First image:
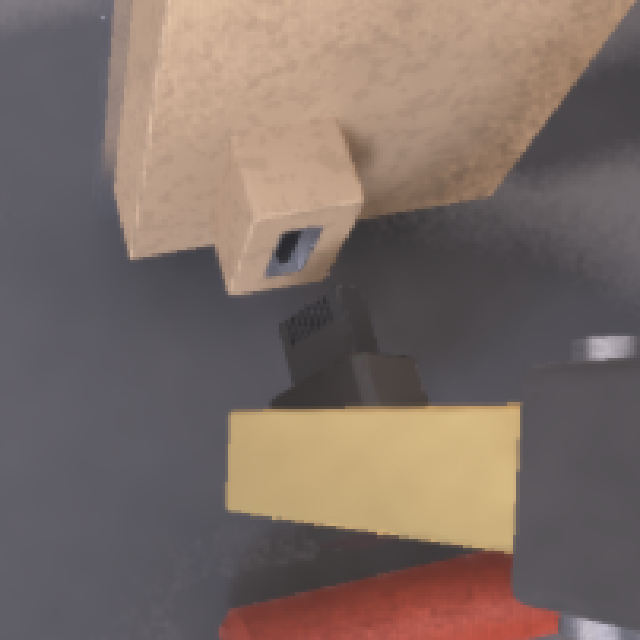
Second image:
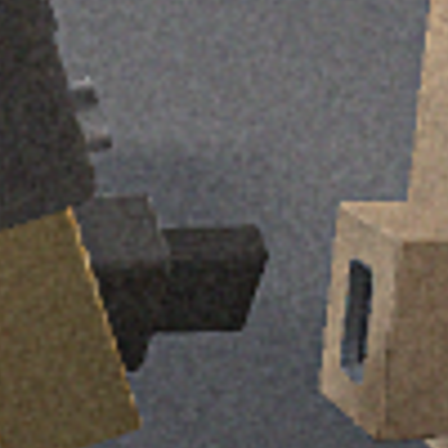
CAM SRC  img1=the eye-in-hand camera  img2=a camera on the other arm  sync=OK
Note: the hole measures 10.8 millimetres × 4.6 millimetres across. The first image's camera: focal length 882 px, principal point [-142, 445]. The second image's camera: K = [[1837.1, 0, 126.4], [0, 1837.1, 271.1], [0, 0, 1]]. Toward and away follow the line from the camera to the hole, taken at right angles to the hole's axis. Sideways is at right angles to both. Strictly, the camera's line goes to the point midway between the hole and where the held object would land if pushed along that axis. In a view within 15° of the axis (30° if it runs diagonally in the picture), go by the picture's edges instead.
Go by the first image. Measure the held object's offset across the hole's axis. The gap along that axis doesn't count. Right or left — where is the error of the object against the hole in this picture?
Right
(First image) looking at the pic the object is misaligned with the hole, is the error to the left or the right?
to the right
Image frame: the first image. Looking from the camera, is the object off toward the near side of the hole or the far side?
Near side
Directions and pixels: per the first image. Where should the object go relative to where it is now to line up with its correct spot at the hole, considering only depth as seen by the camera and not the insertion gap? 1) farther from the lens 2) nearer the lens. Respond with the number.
1
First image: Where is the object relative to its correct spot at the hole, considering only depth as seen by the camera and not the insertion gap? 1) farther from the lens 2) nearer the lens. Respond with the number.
2
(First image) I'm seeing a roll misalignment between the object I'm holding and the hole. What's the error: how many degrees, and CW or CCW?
28° CW
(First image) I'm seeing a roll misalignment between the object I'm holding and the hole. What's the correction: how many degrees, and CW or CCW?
28° CCW
